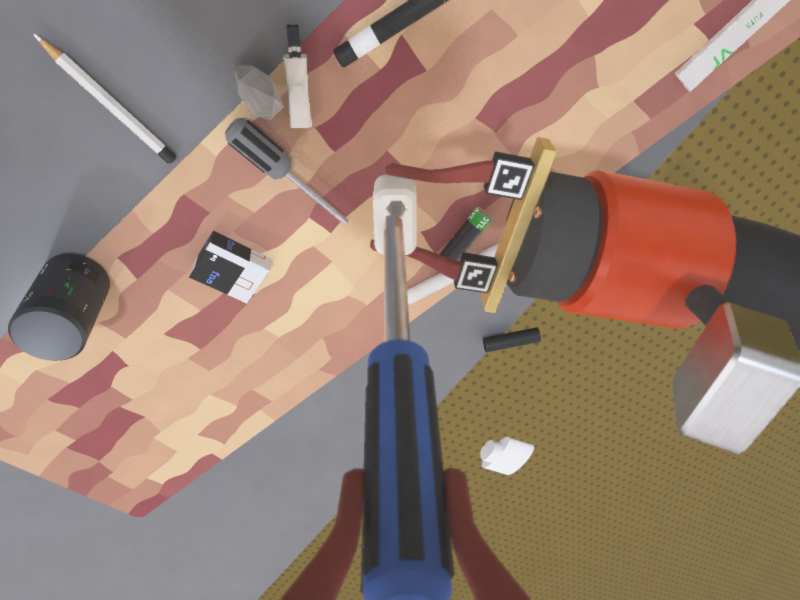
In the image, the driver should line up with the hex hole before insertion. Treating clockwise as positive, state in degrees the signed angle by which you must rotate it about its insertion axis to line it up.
+16°

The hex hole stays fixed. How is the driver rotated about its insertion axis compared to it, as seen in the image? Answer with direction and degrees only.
counterclockwise 16 degrees

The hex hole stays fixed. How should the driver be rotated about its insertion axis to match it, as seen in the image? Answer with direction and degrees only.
clockwise 16 degrees

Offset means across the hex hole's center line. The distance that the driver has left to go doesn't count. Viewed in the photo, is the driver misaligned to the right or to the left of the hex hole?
Left

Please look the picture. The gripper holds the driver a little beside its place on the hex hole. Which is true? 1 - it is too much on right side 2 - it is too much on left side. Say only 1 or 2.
2

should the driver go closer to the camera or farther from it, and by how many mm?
farther from the camera, 4.6 mm

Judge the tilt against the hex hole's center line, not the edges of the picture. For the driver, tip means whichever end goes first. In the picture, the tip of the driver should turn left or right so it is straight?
right

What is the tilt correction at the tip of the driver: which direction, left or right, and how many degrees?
Right, 2°
